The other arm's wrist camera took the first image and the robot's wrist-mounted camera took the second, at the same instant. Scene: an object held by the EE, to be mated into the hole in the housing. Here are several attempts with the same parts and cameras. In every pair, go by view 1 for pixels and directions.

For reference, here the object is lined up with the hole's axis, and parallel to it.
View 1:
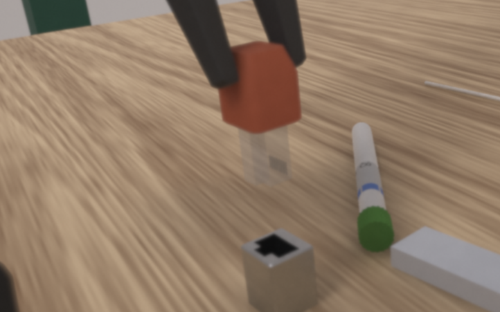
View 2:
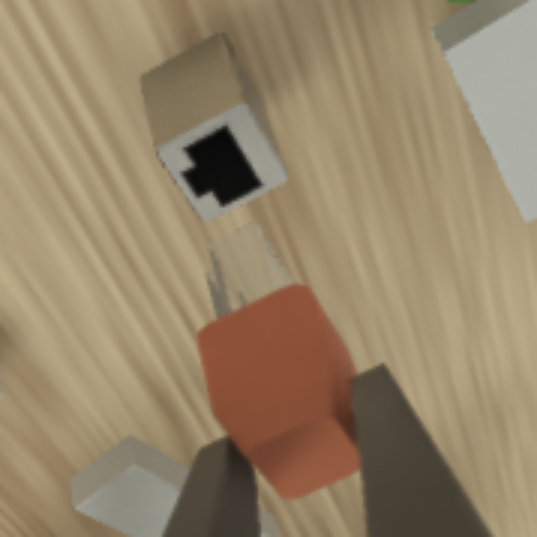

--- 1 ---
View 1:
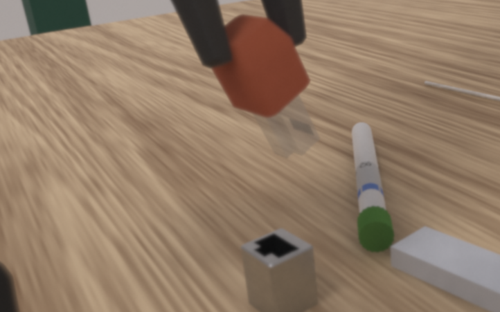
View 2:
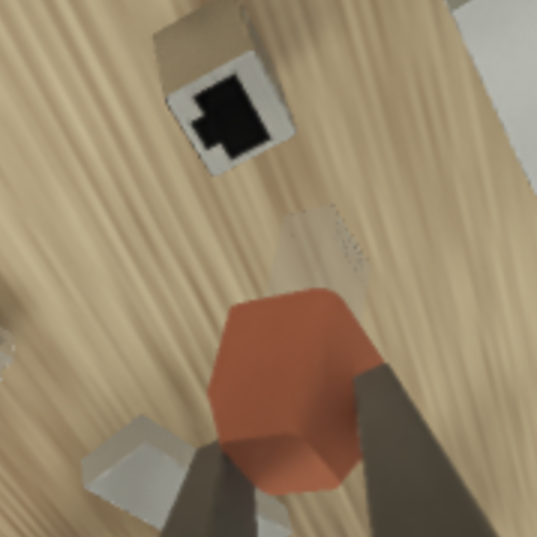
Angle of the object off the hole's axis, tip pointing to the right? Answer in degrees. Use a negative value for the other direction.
19
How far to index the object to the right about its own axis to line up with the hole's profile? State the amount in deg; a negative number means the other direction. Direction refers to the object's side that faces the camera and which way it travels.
-3
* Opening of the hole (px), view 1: (276, 245)
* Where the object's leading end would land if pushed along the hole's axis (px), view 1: (305, 242)

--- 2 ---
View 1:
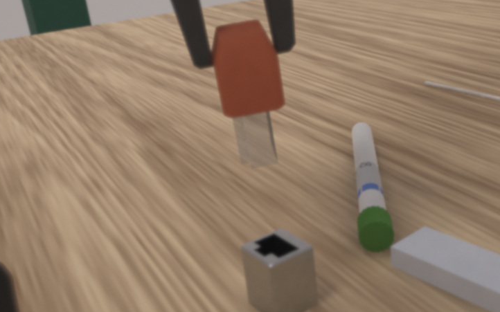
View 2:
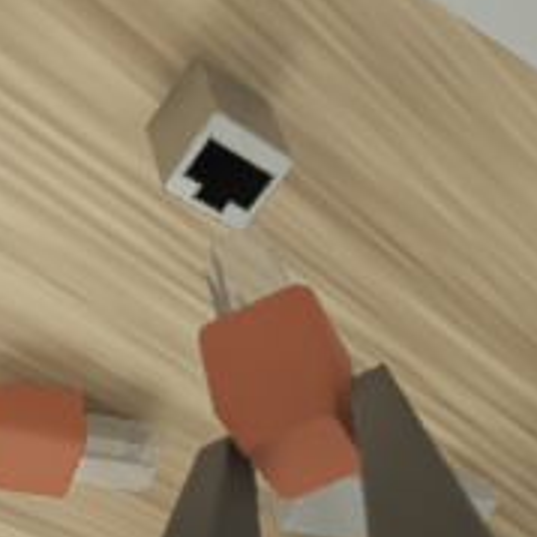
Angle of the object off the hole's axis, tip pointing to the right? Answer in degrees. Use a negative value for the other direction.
3
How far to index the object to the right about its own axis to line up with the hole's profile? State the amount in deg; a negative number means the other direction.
28
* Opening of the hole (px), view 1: (276, 245)
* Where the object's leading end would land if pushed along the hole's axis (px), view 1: (272, 241)

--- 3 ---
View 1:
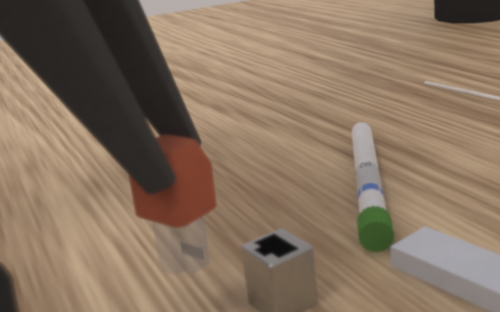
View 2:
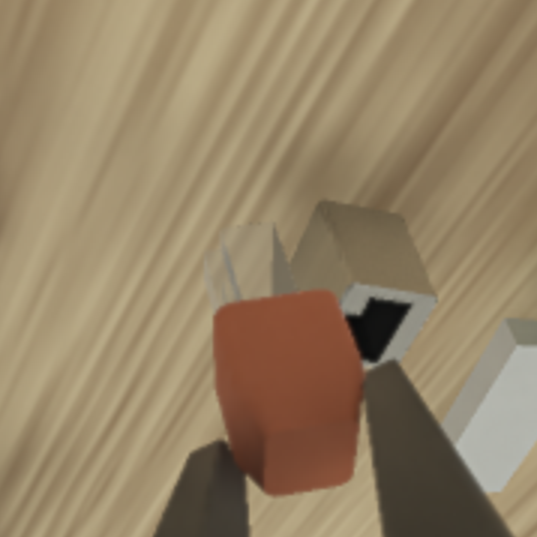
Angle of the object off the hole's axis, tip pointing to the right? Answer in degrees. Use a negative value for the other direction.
-2
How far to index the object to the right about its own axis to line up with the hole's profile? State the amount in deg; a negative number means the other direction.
-20
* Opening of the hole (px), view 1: (276, 245)
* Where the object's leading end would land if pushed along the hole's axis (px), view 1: (184, 265)

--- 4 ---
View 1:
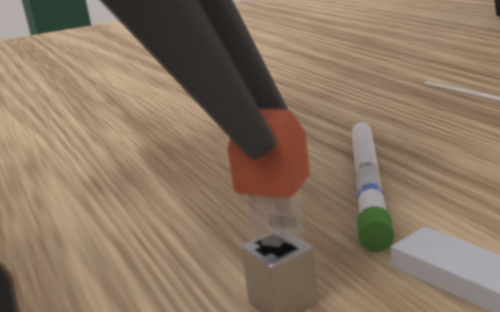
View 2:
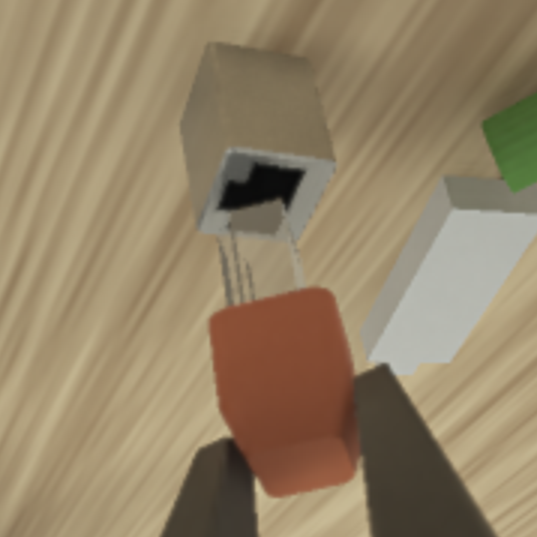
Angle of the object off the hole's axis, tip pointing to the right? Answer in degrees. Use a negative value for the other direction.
1
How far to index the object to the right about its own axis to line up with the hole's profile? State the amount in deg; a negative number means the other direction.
-32
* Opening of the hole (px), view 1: (276, 245)
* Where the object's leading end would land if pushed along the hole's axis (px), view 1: (280, 248)

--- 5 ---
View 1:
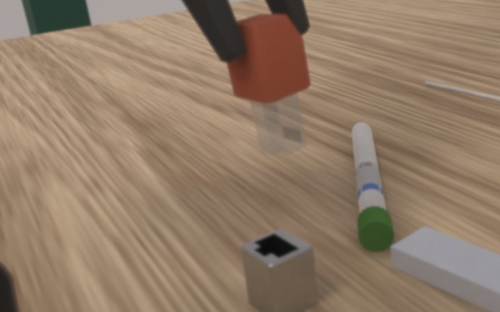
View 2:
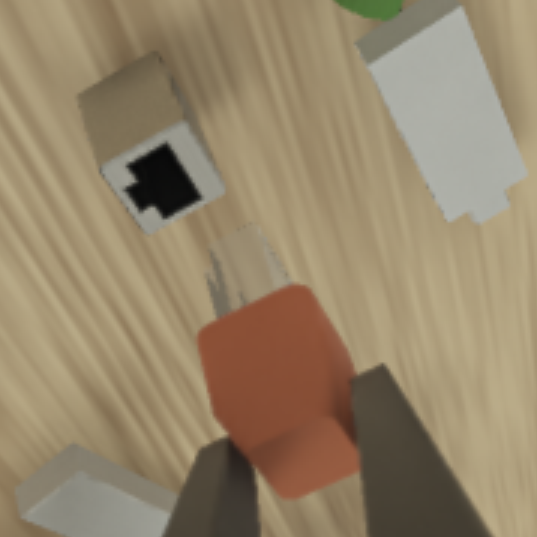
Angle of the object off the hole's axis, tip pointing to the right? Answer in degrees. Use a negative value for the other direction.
5
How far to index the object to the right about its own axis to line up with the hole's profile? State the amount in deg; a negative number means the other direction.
-2
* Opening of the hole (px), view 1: (276, 245)
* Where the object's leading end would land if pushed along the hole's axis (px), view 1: (292, 232)
